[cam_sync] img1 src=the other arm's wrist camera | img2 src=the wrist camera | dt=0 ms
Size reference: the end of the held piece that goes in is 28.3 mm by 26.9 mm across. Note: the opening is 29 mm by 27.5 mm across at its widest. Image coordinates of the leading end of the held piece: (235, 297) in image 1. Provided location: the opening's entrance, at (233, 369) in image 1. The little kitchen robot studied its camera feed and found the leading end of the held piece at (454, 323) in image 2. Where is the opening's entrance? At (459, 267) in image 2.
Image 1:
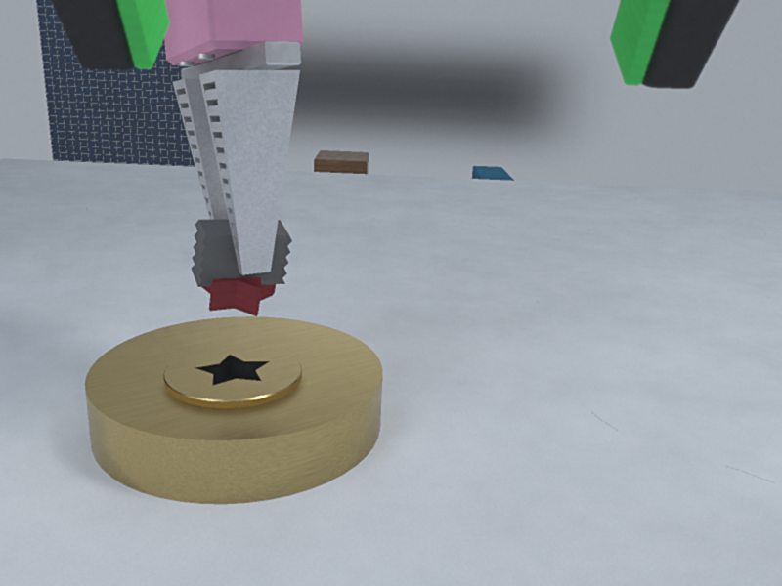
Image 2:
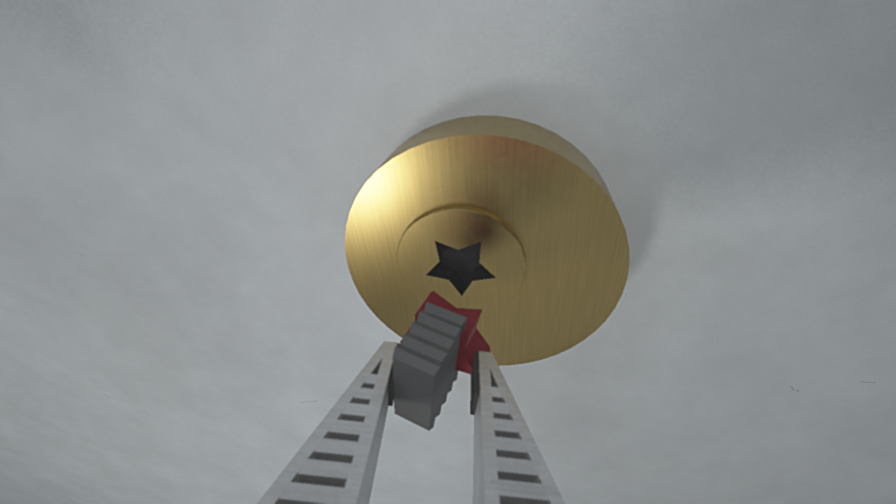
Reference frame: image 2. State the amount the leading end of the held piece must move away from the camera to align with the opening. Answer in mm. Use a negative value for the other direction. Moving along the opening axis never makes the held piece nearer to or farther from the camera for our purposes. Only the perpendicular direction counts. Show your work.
Image 2: leading end at (454, 323), opening at (459, 267)
Image 1: leading end at (235, 297), opening at (233, 369)
Let g be the gap along the axis, d the offset away from image 2's camera, and s the offset to the right in image 2
s ≈ 2.6 mm
In image 2 it looks 18.8 mm out along the axis: 0.61 g + 0.79 d - 0.01 s = 18.8
In image 1 it looks 26.9 mm out along the axis: 0.91 g + 0.07 d + 0.41 s = 26.9
Solving: g = 28.2 mm, d = 2.0 mm
=> -2.0
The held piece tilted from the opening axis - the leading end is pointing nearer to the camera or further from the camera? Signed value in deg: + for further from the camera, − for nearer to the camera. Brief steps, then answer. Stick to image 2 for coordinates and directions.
If it were straight, the held piece would be seen about 46° from end-on
It's seen about 52° from end-on
Its tail end leans 52 - 46 = 6° further from the camera, so its leading end points nearer to the camera
=> -6
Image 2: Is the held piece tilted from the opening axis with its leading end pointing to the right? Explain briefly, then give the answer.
Leading end at (454, 323)
20 mm back along its center line: (427, 369)
If it were straight, that would be at (444, 372)
The difference has a component of 16.7 px to the left
At about 3.38 px/mm, that's 16.7 / 3.38 = 4.9 mm
Its tail end leans asin(4.9 / 20) = 14° that way, so its leading end points to the right
=> Yes
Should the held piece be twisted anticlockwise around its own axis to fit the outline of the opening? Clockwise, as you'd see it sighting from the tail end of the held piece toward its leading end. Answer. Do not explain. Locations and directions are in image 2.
Yes
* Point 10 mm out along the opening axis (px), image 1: (233, 345)
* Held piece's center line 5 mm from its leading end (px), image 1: (237, 286)
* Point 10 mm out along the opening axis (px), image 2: (455, 283)
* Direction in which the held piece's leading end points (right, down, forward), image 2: [0.41, -0.55, 0.72]
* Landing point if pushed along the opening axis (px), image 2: (465, 272)
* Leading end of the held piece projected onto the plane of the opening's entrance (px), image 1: (237, 366)
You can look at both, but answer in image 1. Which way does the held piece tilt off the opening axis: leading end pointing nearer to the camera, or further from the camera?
Further
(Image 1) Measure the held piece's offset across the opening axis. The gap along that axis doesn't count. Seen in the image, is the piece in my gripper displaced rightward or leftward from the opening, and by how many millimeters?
Rightward, 1.5 mm
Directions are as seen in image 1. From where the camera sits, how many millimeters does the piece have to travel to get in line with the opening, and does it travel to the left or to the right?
1.5 mm, to the left
